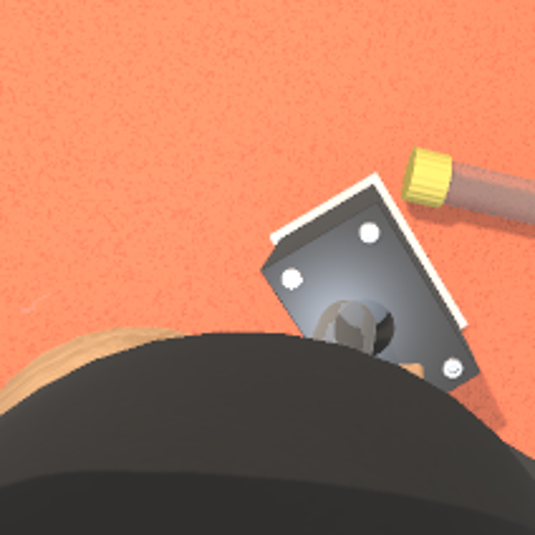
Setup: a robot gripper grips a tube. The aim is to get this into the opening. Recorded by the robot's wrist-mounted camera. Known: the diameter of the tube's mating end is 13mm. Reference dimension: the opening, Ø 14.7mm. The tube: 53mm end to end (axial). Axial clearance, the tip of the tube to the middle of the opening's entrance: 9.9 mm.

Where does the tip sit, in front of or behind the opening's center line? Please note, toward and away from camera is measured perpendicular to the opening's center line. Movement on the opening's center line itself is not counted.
In front
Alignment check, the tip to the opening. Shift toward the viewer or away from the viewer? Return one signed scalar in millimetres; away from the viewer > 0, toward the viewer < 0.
3.8
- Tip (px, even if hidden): (347, 326)
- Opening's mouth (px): (364, 328)
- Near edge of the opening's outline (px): (364, 299)
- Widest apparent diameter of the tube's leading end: 52 px
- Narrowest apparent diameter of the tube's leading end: 49 px
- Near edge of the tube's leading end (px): (347, 301)
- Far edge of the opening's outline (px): (364, 357)
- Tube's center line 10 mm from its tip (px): (343, 340)
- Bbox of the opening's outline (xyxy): [334, 299, 394, 357]
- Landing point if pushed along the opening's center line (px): (348, 313)
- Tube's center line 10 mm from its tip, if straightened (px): (346, 340)
